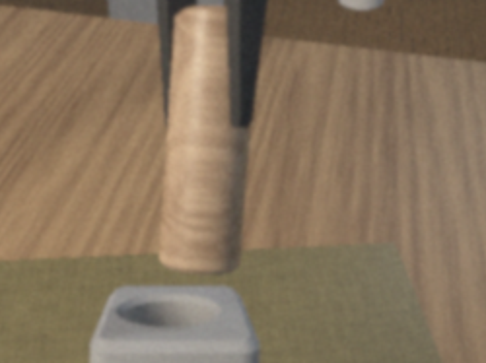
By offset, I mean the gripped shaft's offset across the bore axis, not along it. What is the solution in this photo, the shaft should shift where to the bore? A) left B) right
A
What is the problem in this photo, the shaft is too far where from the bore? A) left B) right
B
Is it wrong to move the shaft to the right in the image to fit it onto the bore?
Yes
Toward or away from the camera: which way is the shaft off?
Toward the camera
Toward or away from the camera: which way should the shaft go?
Away from the camera
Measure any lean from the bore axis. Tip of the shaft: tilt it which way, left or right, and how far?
4° to the right
